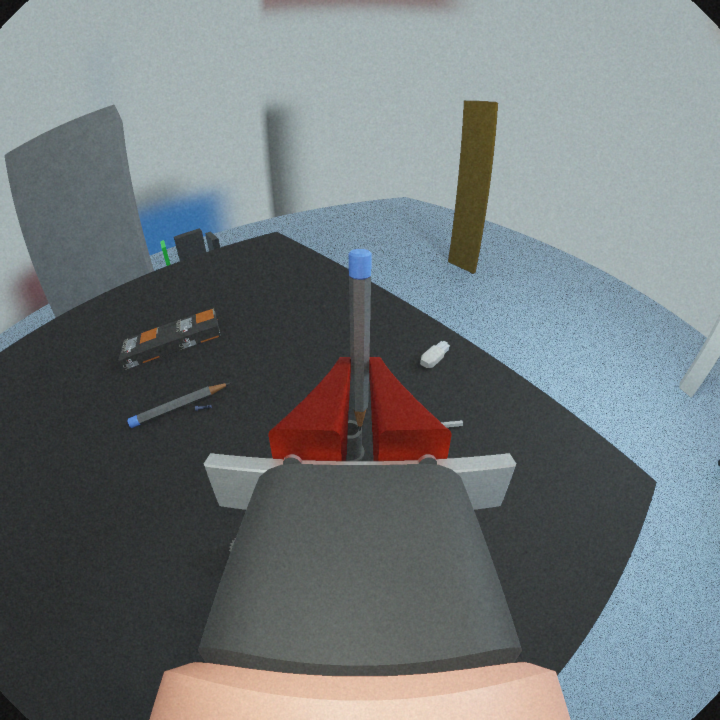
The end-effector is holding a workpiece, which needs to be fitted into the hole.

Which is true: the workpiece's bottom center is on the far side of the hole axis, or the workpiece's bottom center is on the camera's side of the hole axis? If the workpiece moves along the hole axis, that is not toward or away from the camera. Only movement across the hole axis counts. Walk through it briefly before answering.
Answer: Bottom at [359, 430], hole at [350, 429]
Gap along the axis ≈ 11.5 mm
Pushed straight in, it lands at [359, 439]
Its miss has a component of 10.9 px towards the camera
Scale that way ≈ 1.11 px/mm
Offset = 10.9 / 1.11 = 9.8 mm
=> camera's side

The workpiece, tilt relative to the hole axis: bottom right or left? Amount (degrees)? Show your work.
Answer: Bottom at [359, 430]
50 mm back along its center line: [359, 374]
If it were straight, that would be at [359, 378]
The difference has a component of 0.2 px right
At about 1.75 px/mm, that's 0.2 / 1.75 = 0.1 mm
Its rear end leans asin(0.1 / 50) = 0° that way
=> 0 degrees

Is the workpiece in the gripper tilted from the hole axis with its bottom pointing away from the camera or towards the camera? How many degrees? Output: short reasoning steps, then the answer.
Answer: If it were straight, the workpiece would be seen about 36° from end-on
It's seen about 40° from end-on
Its rear end leans 40 - 36 = 4° away from the camera, so its bottom points towards the camera
=> 4 degrees towards

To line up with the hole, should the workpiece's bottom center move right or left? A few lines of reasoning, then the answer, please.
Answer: Bottom at [359, 430], hole at [350, 429]
Gap along the axis ≈ 11.5 mm
Pushed straight in, it lands at [359, 439]
Its miss has a component of 9.1 px right
Scale that way ≈ 1.38 px/mm
Offset = 9.1 / 1.38 = 6.6 mm
=> left
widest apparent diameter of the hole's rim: 16 px
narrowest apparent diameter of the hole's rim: 13 px
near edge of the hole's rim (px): [350, 435]
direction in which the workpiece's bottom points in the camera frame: [0.00, 0.80, 0.60]
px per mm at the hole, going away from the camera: 1.1
